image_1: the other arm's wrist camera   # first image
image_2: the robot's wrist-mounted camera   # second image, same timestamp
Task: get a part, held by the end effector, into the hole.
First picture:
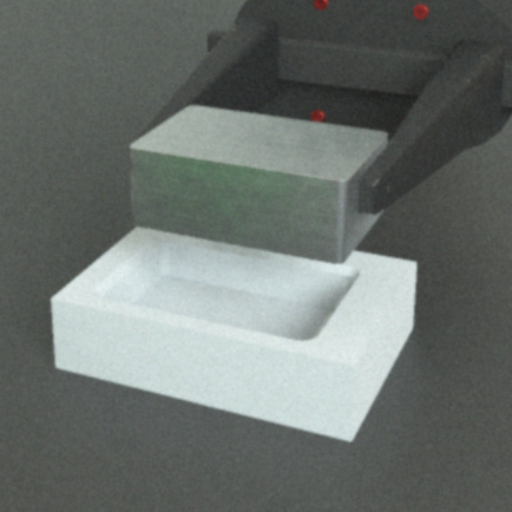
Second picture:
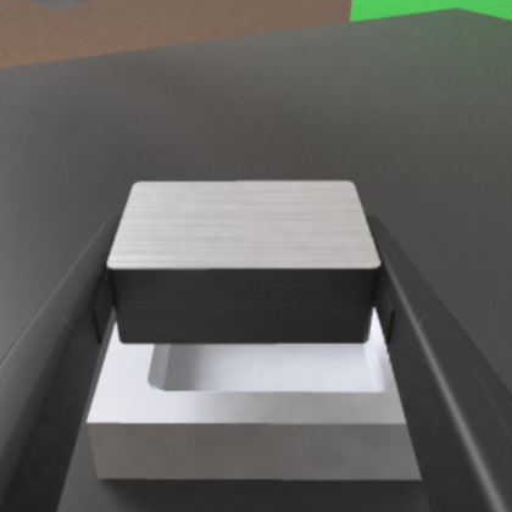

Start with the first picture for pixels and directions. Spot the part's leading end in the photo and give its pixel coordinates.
(259, 217)
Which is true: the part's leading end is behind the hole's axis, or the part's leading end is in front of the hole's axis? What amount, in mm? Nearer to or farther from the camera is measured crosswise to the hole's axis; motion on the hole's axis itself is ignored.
Behind, 2 mm
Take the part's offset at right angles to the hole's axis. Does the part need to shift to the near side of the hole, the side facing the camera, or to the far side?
near
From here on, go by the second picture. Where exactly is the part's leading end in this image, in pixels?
(244, 291)
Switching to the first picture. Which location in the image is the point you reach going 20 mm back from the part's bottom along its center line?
(260, 146)
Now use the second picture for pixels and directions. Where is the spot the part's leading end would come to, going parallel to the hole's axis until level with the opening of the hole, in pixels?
(244, 344)
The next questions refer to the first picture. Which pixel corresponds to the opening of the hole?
(228, 281)
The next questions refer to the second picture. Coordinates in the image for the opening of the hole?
(268, 332)
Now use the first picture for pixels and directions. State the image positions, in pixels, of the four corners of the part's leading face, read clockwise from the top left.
(128, 225), (190, 176), (385, 208), (342, 266)
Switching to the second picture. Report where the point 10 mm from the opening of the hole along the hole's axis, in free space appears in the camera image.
(269, 304)
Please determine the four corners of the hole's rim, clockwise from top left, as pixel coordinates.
(171, 289), (362, 289), (388, 386), (154, 385)
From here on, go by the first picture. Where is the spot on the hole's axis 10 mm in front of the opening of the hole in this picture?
(228, 247)
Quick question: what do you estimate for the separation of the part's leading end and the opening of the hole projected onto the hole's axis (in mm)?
18 mm
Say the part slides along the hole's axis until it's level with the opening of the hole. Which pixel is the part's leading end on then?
(258, 278)
